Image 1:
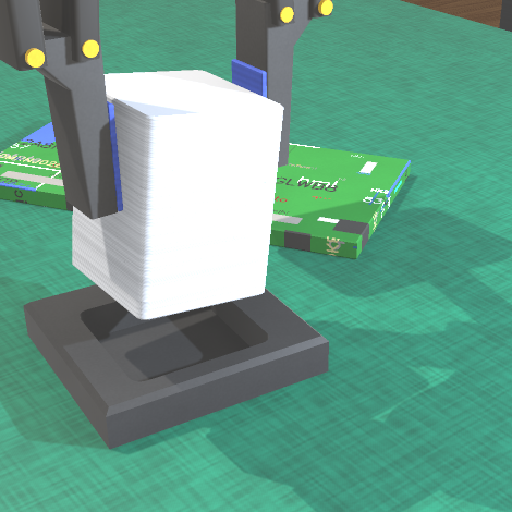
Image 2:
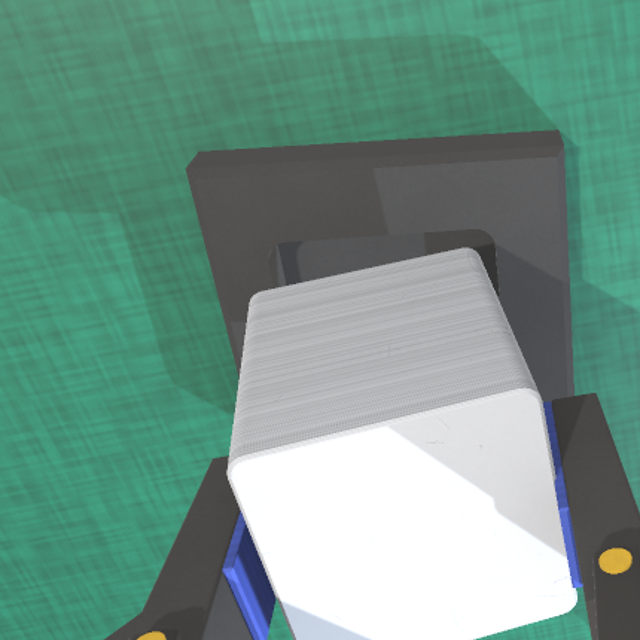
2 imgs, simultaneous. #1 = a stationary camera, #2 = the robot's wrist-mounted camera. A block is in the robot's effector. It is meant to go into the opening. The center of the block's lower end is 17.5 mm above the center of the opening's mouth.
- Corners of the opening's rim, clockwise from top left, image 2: [264, 243], [493, 227], [509, 415], [306, 434]
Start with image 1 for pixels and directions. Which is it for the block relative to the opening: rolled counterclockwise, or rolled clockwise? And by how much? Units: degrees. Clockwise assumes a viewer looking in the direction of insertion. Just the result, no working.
Counterclockwise, 6°
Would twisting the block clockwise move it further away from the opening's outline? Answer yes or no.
No
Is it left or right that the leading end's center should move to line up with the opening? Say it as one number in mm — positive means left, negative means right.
-0.5
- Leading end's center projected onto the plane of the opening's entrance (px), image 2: [395, 330]
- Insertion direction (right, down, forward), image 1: [-0.02, 0.86, 0.52]
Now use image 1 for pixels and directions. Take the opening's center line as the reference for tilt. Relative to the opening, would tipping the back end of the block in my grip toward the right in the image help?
No
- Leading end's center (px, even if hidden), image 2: [390, 368]
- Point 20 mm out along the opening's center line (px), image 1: [169, 273]
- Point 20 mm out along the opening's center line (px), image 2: [390, 379]
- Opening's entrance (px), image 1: [172, 325]
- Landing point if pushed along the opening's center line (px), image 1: [171, 324]
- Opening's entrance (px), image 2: [395, 335]
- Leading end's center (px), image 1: [168, 278]
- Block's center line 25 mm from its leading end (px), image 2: [400, 427]
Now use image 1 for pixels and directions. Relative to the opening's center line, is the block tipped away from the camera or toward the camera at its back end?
Away
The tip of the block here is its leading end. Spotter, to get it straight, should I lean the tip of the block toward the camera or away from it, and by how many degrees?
Away from the camera, 4°
